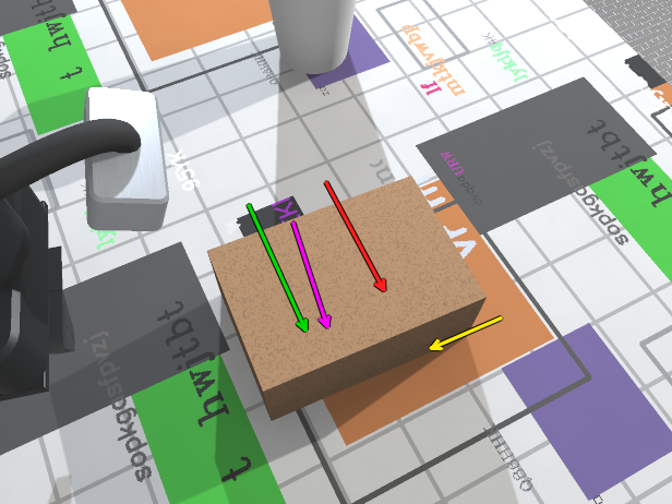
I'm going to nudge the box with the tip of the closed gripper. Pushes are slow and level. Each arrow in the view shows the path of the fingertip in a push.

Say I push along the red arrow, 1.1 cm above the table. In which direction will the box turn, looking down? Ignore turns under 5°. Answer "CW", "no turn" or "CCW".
CW
